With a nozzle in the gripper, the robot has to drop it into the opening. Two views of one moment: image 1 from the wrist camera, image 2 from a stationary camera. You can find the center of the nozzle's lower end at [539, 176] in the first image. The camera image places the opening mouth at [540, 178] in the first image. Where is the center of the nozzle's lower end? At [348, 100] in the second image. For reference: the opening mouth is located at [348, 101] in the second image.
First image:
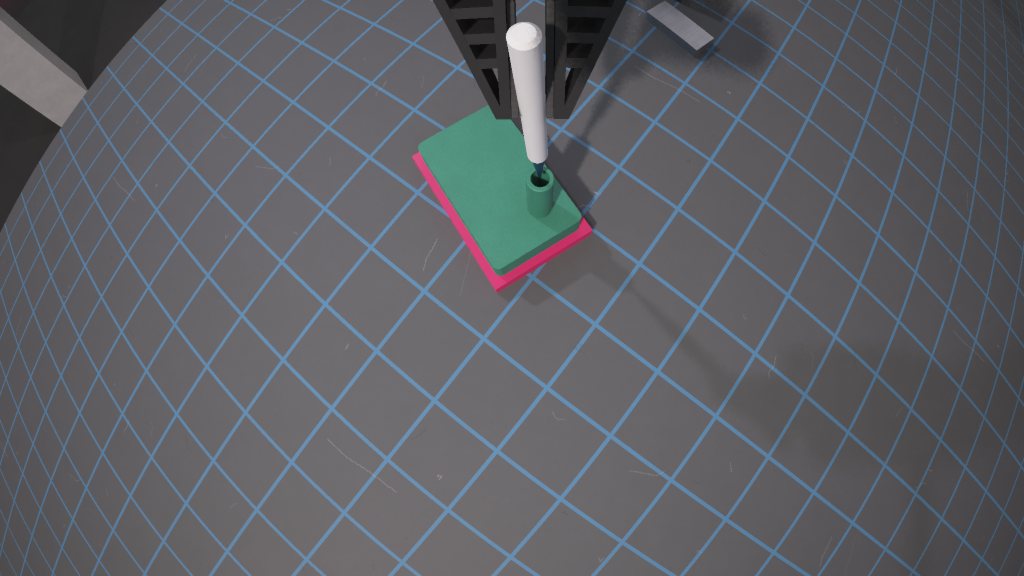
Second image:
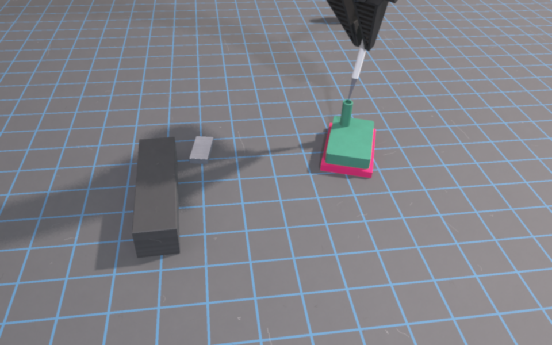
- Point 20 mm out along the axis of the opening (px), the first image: [540, 152]
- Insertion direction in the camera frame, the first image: [0.05, 0.22, 0.97]
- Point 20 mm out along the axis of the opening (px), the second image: [350, 84]
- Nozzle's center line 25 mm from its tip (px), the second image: [354, 78]
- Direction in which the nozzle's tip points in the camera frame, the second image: [-0.18, 0.82, 0.54]
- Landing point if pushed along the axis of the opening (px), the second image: [348, 101]
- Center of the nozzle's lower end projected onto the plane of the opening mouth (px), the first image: [539, 178]

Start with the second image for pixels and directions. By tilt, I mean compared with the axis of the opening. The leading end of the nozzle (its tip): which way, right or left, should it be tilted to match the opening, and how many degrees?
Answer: Right, 7°

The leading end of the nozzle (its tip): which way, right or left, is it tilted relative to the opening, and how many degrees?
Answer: Left, 7°

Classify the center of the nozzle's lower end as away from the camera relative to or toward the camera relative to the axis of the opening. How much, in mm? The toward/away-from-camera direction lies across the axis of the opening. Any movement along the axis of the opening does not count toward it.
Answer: 0.1 mm toward

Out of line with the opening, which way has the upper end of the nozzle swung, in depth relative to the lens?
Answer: Away from the lens

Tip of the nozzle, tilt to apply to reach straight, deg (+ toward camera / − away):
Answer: -7°

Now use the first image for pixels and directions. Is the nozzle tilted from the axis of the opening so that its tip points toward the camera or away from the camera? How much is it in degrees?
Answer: 10° away

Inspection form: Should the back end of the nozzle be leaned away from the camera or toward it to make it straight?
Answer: The back end should be leaned 10° away from the camera.
